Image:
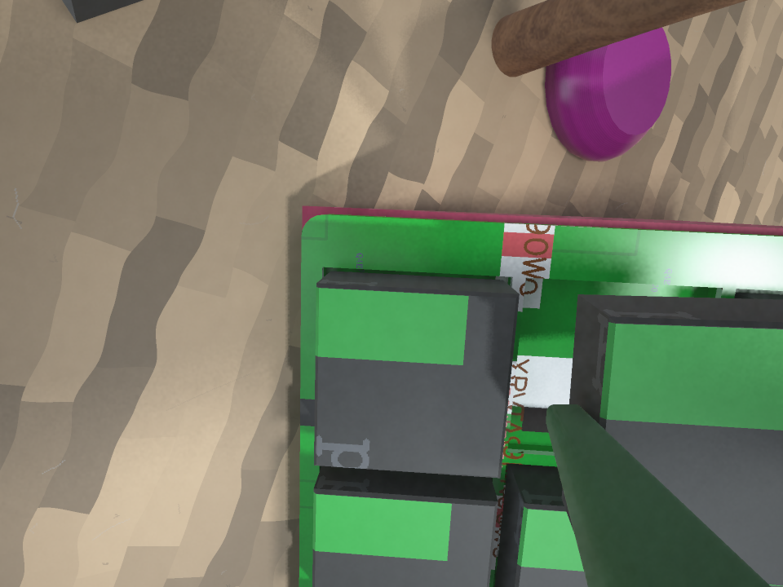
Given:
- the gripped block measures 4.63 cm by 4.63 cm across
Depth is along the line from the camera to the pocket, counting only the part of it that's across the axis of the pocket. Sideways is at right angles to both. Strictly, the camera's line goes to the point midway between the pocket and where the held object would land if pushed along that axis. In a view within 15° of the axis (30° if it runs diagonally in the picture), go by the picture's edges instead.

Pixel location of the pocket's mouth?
(609, 374)
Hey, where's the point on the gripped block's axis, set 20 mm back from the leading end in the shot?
(744, 458)
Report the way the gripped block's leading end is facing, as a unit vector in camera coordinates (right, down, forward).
[0.14, -0.19, 0.97]
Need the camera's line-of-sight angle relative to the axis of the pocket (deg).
31 degrees
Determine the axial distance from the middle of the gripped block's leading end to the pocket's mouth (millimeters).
26.0 mm
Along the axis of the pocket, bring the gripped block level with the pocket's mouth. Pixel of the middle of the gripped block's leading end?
(626, 362)
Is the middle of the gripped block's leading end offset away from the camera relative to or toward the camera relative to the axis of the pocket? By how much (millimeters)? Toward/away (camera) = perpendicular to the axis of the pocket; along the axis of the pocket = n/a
Away, 1.2 mm
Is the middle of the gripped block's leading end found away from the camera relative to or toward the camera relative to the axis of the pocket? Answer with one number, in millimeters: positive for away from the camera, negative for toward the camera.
1.2
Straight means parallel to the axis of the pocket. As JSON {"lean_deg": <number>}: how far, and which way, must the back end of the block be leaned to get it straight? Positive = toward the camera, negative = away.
{"lean_deg": -4}
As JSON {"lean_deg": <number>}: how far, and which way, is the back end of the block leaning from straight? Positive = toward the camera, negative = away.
{"lean_deg": 4}
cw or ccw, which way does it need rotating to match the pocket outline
cw
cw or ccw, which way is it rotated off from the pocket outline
ccw
